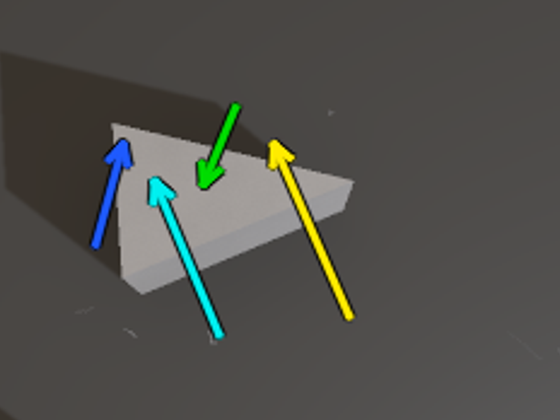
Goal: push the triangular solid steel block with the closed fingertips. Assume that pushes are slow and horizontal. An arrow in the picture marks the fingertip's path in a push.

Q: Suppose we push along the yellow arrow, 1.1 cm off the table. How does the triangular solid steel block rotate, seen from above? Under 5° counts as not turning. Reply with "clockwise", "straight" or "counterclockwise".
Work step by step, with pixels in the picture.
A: The push goes from (349, 316) to (274, 144).
In the picture, it goes mostly up.
The center of mass is at (201, 208). Projected to the push's height, it's at (203, 214).
The push's line passes right of the center of mass.
Pushing up, right of the center of mass, turns it counterclockwise.
Answer: counterclockwise
